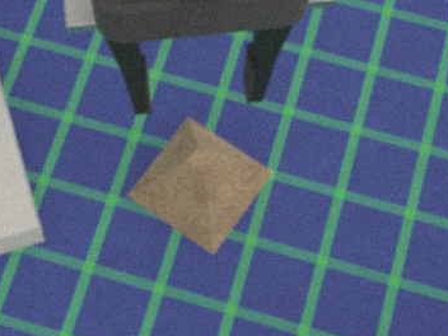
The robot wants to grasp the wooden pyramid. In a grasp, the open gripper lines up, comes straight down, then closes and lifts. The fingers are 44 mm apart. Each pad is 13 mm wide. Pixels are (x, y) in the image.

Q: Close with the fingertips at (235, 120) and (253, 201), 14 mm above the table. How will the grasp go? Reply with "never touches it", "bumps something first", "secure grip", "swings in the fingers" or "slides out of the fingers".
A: slides out of the fingers
